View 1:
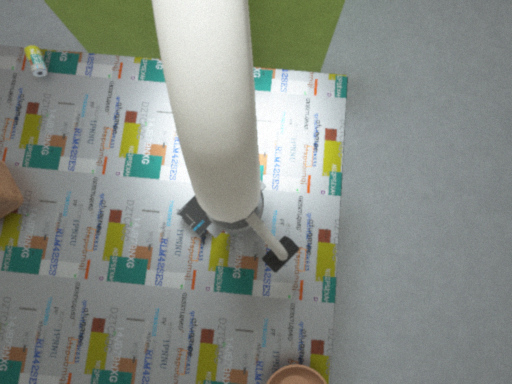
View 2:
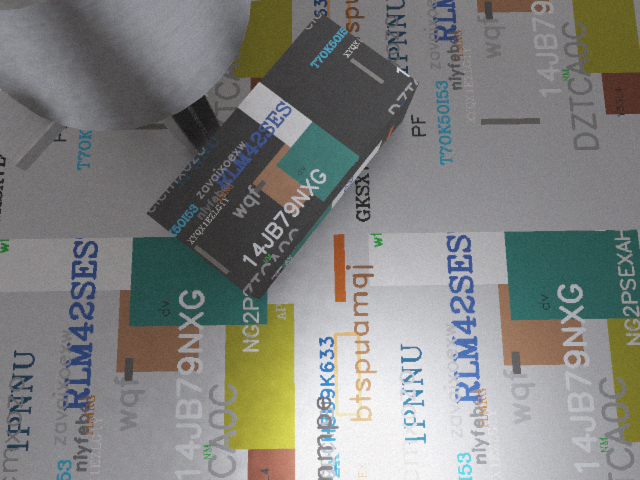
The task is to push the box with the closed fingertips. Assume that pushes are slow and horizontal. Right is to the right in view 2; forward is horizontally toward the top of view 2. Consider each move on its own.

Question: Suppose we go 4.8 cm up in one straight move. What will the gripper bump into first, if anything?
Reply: Nothing

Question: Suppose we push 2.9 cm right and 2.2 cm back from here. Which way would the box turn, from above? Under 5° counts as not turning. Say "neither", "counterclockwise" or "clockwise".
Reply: counterclockwise

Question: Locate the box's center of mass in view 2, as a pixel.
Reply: [288, 161]

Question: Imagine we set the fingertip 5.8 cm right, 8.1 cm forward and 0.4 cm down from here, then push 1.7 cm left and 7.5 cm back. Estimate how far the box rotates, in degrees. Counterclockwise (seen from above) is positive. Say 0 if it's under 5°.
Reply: -11

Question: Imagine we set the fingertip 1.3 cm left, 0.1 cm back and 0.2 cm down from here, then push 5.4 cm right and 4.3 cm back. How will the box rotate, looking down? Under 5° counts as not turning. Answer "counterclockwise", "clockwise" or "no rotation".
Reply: counterclockwise

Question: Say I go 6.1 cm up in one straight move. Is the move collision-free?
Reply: Yes

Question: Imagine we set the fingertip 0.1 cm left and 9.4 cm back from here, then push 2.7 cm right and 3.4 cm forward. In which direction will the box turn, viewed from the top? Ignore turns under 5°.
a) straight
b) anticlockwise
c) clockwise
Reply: a

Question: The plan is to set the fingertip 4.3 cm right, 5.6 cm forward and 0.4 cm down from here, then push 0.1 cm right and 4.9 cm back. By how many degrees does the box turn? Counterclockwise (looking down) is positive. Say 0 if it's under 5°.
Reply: -12

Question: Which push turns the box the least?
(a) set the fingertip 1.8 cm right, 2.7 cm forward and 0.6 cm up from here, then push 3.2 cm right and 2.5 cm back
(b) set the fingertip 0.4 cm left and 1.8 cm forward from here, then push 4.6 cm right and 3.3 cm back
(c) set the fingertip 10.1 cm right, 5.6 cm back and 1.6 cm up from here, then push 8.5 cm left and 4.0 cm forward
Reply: (b)

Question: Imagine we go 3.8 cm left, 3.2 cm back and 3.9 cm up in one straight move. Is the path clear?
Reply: Yes
